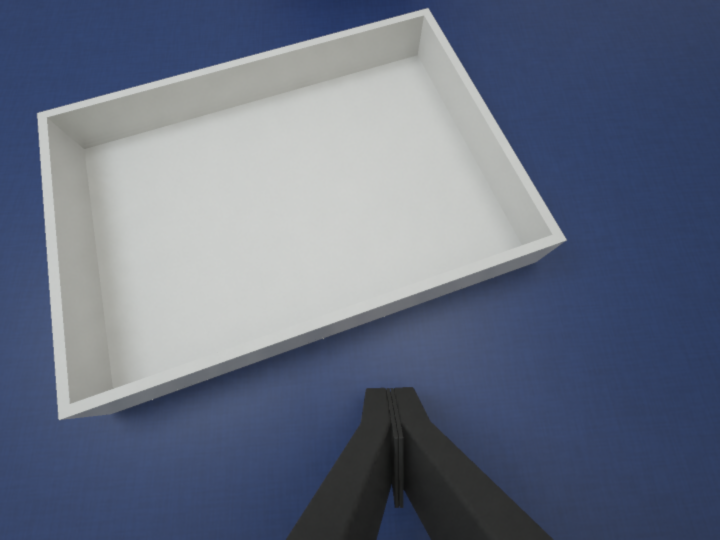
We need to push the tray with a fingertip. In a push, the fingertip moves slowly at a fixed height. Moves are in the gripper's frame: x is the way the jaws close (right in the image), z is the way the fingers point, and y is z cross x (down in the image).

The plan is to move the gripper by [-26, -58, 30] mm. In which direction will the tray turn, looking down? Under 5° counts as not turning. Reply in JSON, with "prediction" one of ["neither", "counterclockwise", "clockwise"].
{"prediction": "neither"}
